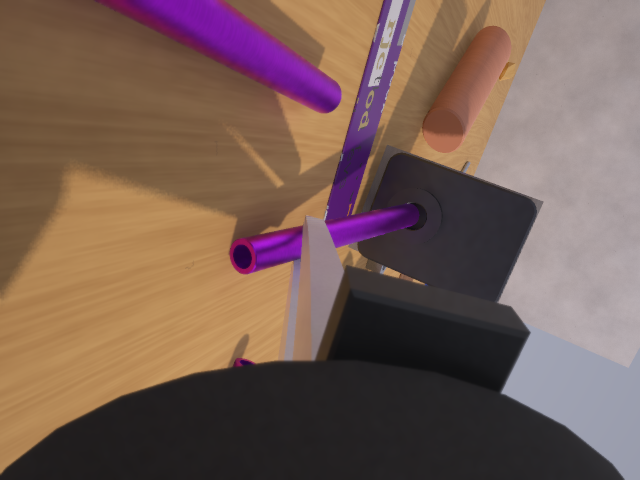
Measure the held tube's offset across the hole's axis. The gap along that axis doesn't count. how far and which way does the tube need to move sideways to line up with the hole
1.1 mm right
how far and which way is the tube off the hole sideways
1.1 mm left
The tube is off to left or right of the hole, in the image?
Left
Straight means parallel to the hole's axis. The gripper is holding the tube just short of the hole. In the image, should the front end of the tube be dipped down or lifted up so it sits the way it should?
down
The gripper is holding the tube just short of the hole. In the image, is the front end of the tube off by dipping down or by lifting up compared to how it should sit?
up
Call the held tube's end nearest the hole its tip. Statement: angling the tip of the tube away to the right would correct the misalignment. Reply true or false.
false
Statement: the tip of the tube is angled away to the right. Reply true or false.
true
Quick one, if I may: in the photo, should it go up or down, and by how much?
Down, 0.9 mm
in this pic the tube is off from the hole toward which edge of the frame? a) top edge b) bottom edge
a
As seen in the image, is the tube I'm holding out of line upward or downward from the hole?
upward
